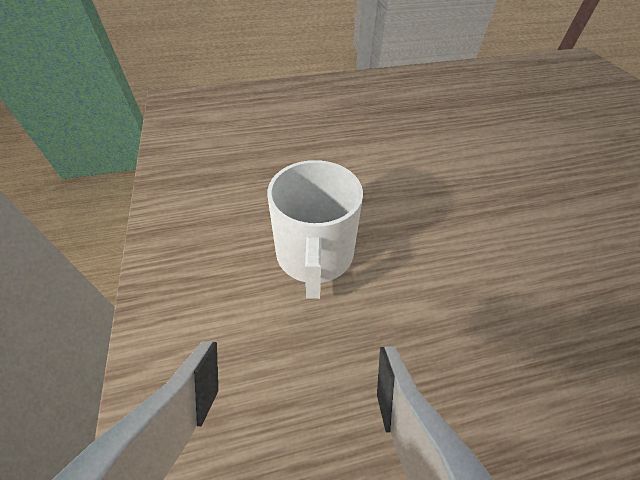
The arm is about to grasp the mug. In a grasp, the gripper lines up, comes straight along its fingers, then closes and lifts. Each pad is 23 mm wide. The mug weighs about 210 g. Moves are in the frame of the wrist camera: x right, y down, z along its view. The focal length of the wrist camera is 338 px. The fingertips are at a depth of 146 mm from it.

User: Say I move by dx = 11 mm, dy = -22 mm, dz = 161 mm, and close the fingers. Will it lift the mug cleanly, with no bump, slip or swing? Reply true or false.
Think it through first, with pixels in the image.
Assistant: Open fingertips: (284, 275) and (360, 277)
Their height above the table: 20 mm
Way in: clear.
The fingers overlap it by 39 mm from their tips.
Width at the pads: 13 mm
Once gripped, the pads press on it head-on.
Weight: about 210 g
Center of mass: (314, 232)
The pads can hold that.
Answer: true
